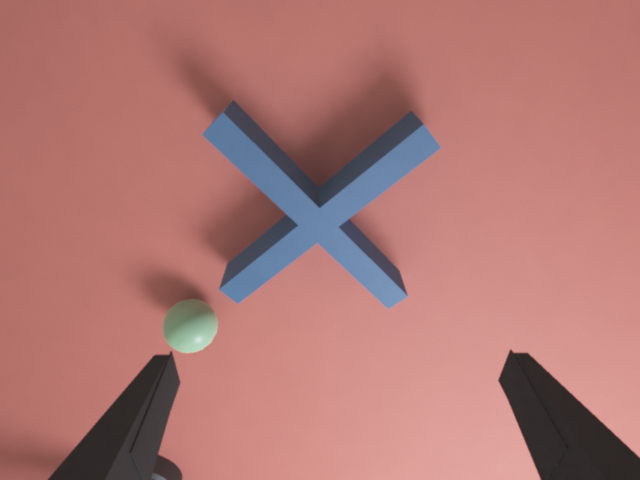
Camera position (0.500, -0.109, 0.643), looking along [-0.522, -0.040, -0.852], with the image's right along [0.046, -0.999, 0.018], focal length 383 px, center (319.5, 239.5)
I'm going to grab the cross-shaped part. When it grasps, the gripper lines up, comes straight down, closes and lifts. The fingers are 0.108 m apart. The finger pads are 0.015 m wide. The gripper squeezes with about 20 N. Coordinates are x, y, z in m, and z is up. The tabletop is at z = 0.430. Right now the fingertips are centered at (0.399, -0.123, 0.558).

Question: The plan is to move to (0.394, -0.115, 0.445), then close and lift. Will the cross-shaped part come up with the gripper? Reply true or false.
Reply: true

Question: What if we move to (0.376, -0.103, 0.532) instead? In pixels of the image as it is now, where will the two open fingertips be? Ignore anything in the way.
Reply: (154, 354) and (413, 353)

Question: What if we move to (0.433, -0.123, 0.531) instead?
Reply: (185, 236) and (499, 237)

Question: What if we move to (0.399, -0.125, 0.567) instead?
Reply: (176, 391) and (524, 388)

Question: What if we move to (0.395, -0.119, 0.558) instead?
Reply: (168, 375) and (490, 373)

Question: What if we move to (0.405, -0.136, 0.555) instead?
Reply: (216, 346) and (543, 345)

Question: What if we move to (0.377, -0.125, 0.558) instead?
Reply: (193, 409) and (492, 407)

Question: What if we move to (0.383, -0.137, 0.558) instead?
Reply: (223, 399) and (528, 396)

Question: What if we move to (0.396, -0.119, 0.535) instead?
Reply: (186, 324) and (467, 323)
